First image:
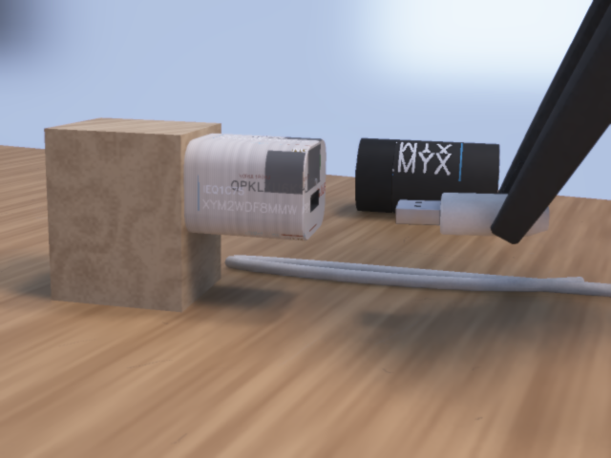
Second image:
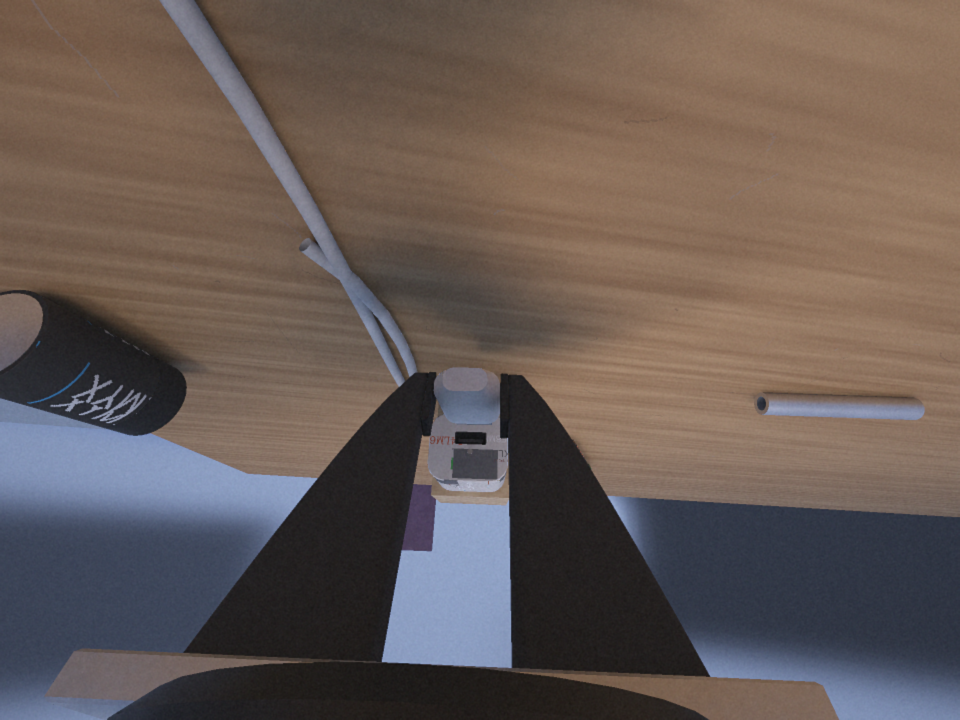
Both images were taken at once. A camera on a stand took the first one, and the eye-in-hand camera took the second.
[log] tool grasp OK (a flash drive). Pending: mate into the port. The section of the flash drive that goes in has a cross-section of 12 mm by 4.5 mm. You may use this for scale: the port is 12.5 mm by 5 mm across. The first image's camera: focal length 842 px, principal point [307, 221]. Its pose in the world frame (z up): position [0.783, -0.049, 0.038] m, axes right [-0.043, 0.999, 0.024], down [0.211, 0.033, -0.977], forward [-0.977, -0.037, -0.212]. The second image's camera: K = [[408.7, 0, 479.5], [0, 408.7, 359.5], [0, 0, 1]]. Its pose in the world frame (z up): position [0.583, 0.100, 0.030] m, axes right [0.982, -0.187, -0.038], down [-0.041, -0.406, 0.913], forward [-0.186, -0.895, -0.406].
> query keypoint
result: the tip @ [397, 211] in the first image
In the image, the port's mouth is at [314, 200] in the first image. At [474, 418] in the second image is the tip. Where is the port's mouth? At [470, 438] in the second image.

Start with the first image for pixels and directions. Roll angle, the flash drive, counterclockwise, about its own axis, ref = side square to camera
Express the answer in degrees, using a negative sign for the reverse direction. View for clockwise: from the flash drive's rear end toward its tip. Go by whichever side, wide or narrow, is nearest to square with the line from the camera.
12
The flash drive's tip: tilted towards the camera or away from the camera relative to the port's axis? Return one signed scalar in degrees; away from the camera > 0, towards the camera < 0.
-1
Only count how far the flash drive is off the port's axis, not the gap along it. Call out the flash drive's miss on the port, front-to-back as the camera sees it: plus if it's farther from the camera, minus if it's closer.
-2.0 mm
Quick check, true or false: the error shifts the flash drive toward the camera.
True
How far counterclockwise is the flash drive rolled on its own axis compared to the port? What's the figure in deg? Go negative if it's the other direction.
0
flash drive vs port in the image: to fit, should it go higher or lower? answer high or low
high
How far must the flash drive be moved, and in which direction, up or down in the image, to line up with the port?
1.7 mm up
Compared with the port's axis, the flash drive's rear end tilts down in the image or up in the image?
Up
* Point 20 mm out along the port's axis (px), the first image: [384, 204]
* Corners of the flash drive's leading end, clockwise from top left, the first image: [399, 199], [398, 215], [395, 224], [395, 207]
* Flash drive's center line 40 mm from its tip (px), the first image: [547, 216]
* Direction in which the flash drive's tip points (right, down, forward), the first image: [-0.98, -0.03, 0.18]
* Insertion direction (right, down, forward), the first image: [-0.98, -0.07, 0.20]
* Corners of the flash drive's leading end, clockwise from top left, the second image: [457, 411], [492, 412], [491, 425], [456, 424]
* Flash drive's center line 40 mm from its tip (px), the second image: [464, 379]
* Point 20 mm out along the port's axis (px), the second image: [468, 424]
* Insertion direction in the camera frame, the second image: [0.02, 0.41, 0.91]
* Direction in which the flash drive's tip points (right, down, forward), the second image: [0.05, 0.38, 0.92]
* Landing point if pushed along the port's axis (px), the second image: [476, 435]
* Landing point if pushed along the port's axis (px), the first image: [313, 206]
